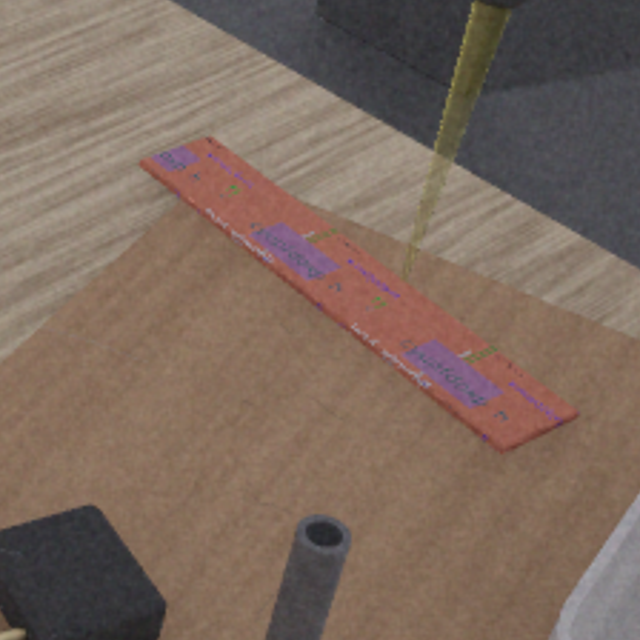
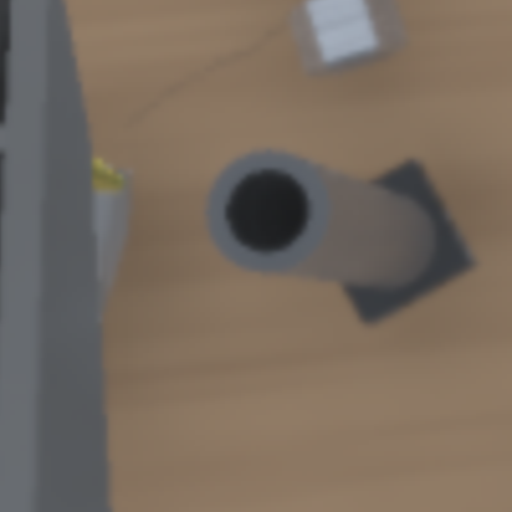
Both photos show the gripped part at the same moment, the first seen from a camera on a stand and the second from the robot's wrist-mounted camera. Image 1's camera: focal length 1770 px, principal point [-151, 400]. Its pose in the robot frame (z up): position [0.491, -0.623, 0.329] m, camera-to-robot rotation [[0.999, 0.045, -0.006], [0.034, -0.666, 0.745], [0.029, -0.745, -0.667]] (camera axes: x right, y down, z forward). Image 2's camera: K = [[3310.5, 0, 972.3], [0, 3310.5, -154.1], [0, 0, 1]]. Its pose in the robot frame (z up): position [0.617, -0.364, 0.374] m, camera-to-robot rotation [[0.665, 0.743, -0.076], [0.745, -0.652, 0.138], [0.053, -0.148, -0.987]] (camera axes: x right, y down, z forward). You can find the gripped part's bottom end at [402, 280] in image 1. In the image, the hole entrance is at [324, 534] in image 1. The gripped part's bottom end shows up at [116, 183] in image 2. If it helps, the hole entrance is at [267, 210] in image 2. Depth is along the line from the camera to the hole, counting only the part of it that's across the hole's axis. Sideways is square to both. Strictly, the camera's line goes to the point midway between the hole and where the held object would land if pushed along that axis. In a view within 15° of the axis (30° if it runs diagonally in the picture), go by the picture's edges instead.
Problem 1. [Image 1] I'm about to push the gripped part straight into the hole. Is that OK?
No. Tilt the gripped part's back end 3° towards the camera, pivoting on its tip. Move the gripped part 0.6 mm away from the camera. Then slide it straight in.
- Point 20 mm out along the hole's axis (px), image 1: [347, 456]
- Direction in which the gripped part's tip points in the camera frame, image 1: [-0.07, 0.77, 0.64]
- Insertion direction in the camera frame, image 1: [-0.03, 0.74, 0.67]
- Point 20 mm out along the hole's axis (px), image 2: [227, 200]
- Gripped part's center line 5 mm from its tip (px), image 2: [105, 179]
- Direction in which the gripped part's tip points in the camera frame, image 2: [-0.11, 0.15, 0.98]
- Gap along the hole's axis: 60.6 mm
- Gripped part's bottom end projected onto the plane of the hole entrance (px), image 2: [262, 218]
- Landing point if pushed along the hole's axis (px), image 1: [325, 536]
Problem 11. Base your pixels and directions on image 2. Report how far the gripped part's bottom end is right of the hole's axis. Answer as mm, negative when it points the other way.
-0.4
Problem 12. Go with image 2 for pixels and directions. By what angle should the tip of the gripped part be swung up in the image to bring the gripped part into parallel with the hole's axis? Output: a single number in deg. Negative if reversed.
0
